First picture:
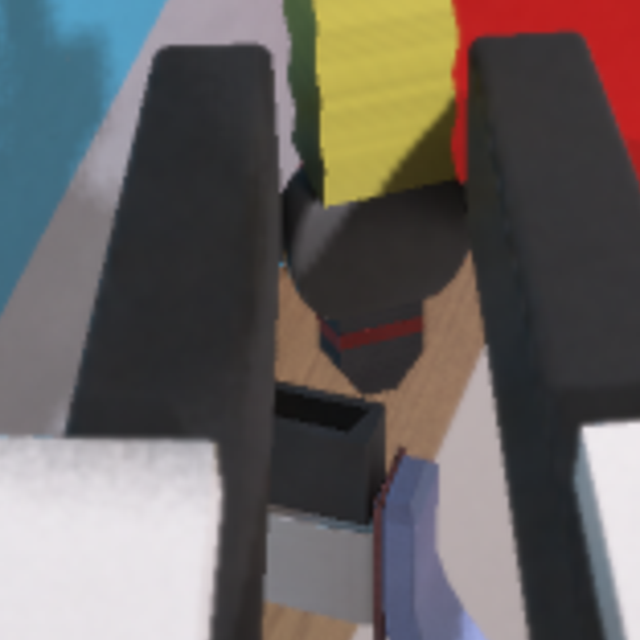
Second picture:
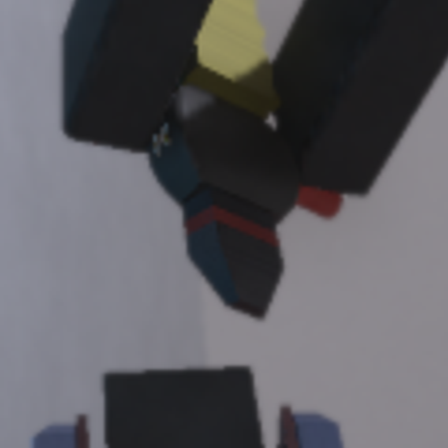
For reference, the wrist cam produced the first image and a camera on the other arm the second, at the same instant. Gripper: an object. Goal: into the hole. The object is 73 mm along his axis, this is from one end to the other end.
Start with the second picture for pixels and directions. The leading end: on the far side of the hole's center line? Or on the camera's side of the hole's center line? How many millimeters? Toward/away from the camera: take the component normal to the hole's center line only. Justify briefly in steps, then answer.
The second picture: leading end at [249, 310], hole at [177, 390]
The first picture: leading end at [378, 388], hole at [314, 411]
Let g be the gap along the axis, d the offset away from the second picture's camera, and s the offset to the right in the second picture
s ≈ 8.3 mm
In the second picture it looks 7.4 mm out along the axis: 0.82 g - 0.57 d + 0.02 s = 7.4
In the first picture it looks 2.1 mm out along the axis: 0.7 g + 0.64 d - 0.33 s = 2.1
Solving: g = 8.0 mm, d = -1.2 mm
Answer: Camera's side, 1.2 mm

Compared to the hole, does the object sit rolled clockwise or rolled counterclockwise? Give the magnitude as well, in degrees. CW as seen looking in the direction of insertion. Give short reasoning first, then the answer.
Across its leading end, its midline runs from [231, 302] to [266, 317]
Matched to the hole, that would run from [226, 311] to [271, 308]
So it's rolled about 35° counterclockwise
Answer: Counterclockwise, 35°

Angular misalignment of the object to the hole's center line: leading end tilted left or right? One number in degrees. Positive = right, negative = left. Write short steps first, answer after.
Leading end at [249, 310]
30 mm back along its center line: [215, 114]
If it were straight, that would be at [216, 116]
The difference has a component of 1.1 px left
At about 7.97 px/mm, that's 1.1 / 7.97 = 0.1 mm
Its back end leans asin(0.1 / 30) = 0° that way
Answer: 0
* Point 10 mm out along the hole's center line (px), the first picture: [311, 348]
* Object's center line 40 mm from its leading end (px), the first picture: [369, 71]
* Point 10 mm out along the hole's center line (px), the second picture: [169, 309]
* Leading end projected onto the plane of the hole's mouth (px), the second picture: [259, 375]
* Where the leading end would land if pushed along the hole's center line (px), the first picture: [378, 437]
